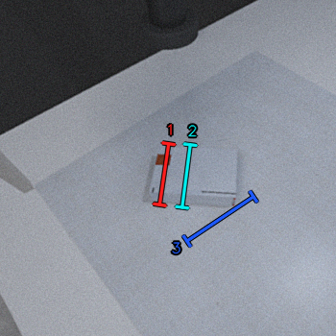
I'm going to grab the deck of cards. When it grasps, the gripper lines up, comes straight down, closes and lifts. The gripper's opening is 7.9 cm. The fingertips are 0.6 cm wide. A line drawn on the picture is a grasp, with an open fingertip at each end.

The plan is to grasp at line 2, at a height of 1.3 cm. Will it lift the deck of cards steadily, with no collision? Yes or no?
Yes
